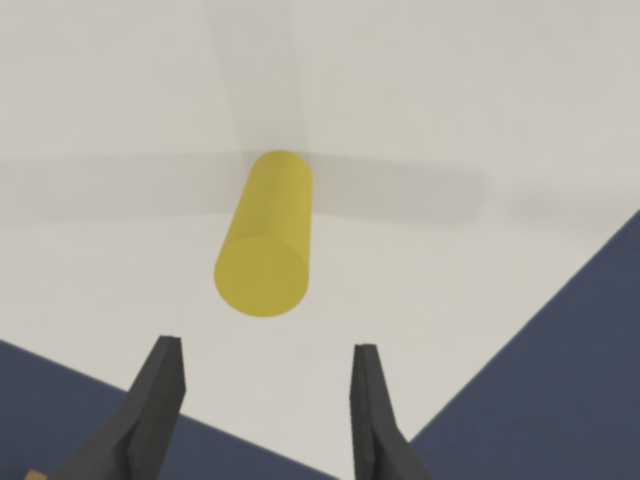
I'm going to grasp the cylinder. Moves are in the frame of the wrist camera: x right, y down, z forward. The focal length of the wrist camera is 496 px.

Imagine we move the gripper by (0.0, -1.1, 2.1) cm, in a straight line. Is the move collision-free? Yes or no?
Yes

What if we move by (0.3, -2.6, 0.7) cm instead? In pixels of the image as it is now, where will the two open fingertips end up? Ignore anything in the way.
(200, 268) and (359, 275)

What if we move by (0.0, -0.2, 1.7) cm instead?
(199, 343) and (348, 349)

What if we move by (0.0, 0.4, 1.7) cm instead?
(199, 362) and (348, 368)

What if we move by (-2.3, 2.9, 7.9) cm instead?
(181, 384) and (288, 388)

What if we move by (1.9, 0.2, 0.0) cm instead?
(251, 369) and (417, 376)

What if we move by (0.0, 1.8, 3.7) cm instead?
(212, 389) and (344, 394)

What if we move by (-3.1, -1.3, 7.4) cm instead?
(158, 291) and (268, 296)
